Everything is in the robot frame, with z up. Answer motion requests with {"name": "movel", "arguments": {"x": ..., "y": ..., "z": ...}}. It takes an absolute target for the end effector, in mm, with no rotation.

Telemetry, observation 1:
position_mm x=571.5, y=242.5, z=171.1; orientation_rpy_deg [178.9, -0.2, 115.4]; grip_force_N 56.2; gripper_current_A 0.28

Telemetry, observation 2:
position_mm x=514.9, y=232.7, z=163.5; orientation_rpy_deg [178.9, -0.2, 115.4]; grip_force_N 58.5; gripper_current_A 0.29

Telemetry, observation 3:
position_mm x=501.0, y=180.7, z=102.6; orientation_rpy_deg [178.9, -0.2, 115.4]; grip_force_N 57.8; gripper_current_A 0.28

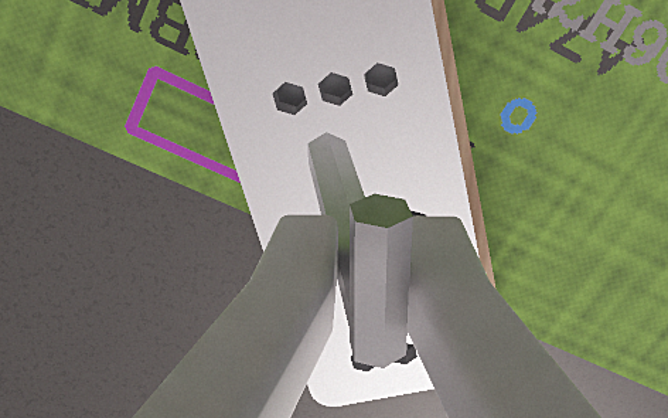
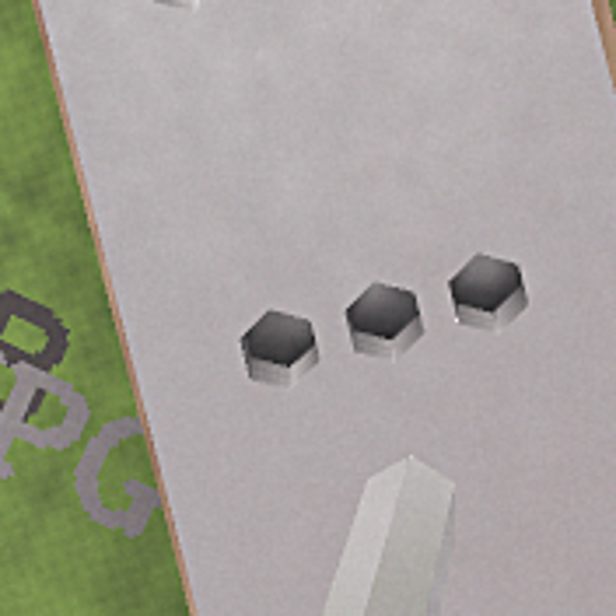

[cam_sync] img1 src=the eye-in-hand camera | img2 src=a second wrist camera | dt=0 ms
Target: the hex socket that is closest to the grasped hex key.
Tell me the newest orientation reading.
[178.9, -0.2, 115.4]
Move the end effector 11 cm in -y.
{"name": "movel", "arguments": {"x": 501.0, "y": 70.7, "z": 102.6}}
